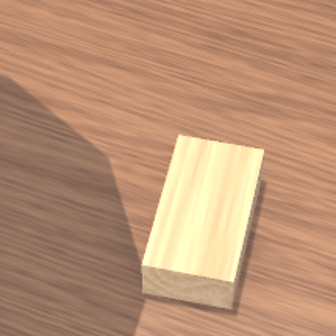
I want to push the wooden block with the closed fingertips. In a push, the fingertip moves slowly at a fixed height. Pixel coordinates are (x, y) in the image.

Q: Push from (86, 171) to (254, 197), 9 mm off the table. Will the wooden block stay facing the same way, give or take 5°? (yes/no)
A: no
